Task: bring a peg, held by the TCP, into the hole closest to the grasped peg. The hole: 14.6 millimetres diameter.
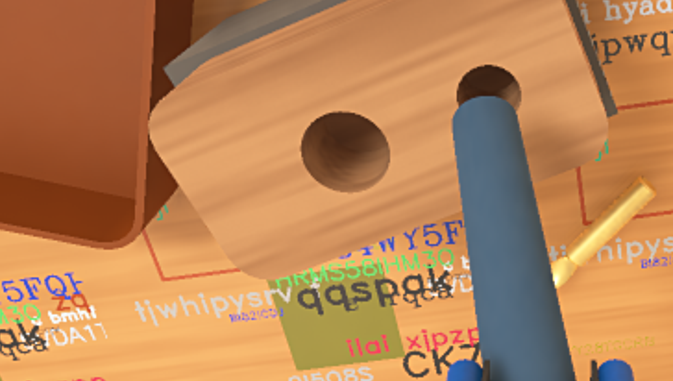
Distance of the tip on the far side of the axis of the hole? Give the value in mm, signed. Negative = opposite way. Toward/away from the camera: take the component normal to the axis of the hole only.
-1
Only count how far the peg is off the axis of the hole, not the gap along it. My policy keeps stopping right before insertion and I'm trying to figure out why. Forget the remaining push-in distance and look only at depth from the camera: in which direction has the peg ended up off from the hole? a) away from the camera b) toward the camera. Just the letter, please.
b
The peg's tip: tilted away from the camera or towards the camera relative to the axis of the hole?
towards
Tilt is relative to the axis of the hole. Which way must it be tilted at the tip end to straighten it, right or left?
right
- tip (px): (484, 122)
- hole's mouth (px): (489, 96)
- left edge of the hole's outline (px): (456, 93)
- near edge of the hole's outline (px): (491, 65)
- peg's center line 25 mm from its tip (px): (499, 208)
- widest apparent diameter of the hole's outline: 65 px
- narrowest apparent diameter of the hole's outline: 61 px
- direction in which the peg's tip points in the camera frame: [-0.16, -0.69, 0.71]
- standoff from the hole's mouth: 19 mm
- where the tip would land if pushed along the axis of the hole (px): (487, 91)
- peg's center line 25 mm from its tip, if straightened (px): (481, 174)
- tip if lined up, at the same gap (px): (487, 127)
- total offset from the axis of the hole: 1 mm
